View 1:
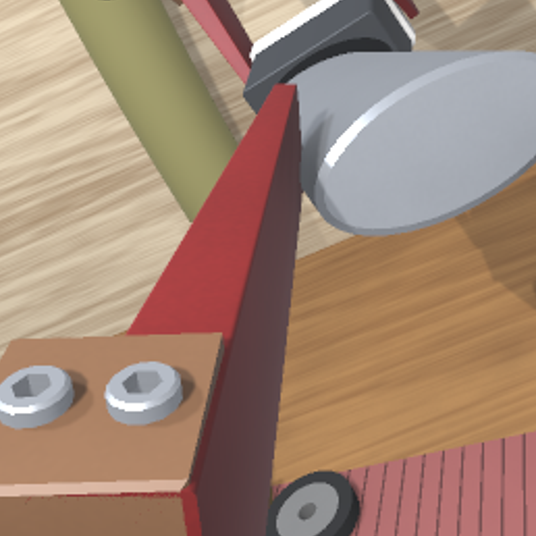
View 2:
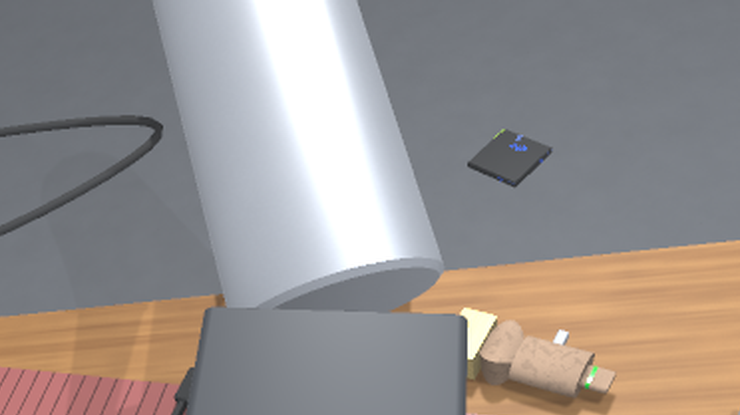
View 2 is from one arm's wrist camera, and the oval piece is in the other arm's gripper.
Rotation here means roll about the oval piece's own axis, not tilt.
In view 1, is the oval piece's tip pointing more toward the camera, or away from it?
Away

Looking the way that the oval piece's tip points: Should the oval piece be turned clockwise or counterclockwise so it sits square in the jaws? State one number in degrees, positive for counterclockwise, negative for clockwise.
-25

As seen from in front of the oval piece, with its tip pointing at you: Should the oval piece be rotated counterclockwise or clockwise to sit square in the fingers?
Counterclockwise

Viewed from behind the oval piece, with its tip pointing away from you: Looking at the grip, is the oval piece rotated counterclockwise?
Yes

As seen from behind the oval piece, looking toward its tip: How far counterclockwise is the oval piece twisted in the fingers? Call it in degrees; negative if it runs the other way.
25
